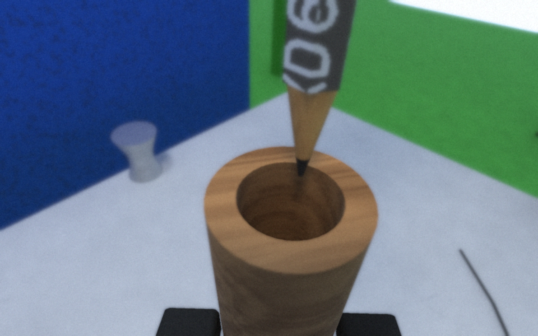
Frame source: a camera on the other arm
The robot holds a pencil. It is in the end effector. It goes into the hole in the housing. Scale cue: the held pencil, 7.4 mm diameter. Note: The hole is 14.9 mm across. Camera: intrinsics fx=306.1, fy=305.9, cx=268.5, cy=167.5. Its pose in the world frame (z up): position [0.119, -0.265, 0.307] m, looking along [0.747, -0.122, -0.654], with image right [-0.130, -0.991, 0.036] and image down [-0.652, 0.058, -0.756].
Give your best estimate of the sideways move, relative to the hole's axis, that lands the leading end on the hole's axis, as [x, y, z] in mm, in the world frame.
[-4.1, 2.3, 0.1]

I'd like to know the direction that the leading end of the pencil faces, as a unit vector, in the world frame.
[-0.02, 0.00, -1.00]

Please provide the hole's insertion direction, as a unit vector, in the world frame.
[-0.02, 0.00, -1.00]

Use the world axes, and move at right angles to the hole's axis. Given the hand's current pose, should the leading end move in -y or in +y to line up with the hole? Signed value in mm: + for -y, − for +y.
-2.3

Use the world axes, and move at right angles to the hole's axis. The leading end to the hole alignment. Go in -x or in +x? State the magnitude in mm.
-x, 4.1 mm

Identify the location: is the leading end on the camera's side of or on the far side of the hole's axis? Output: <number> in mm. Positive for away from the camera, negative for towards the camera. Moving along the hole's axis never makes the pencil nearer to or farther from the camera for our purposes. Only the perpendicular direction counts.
4.5

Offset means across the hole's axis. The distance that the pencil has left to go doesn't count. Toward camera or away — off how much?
4.5 mm away from the camera.
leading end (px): (300,175)
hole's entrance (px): (290,196)
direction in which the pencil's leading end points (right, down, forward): [-0.03, 0.77, 0.64]
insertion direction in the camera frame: [-0.03, 0.77, 0.64]
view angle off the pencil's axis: 49°

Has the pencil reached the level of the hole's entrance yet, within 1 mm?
yes
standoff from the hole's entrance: 0.2 mm
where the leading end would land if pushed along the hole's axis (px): (300,175)
